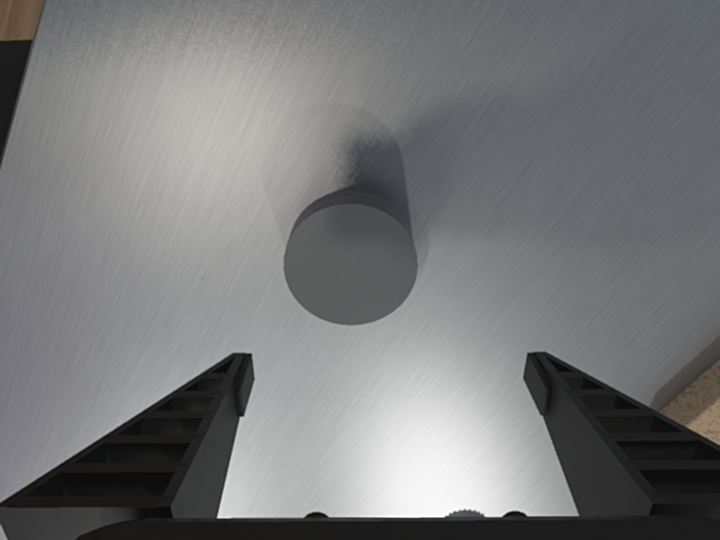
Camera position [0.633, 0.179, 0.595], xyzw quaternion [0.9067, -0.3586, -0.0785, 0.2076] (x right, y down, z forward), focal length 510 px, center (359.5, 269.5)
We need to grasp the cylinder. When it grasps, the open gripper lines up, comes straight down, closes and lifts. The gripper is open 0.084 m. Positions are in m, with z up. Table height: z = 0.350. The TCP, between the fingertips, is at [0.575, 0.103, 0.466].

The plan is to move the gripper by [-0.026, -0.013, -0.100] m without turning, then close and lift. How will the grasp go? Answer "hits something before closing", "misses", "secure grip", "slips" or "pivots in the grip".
secure grip

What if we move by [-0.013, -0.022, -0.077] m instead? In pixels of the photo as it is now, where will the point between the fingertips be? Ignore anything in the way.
[390, 308]

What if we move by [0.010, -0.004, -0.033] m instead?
[411, 302]

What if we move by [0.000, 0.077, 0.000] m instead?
[192, 188]

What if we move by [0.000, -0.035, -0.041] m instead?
[440, 355]

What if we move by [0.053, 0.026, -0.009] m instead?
[468, 184]

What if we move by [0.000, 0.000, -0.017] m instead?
[386, 335]

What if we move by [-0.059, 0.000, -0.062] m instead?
[284, 356]

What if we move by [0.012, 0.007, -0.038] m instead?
[394, 273]
